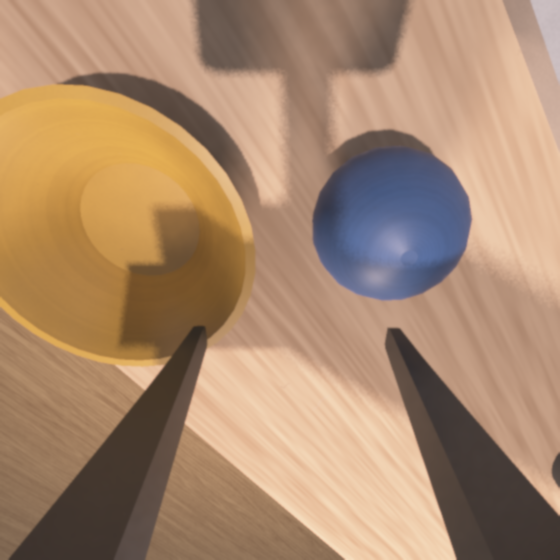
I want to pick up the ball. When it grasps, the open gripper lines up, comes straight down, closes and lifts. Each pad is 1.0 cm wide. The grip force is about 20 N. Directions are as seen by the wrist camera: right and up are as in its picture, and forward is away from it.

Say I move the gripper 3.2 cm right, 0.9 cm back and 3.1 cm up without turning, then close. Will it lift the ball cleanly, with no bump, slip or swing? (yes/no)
yes
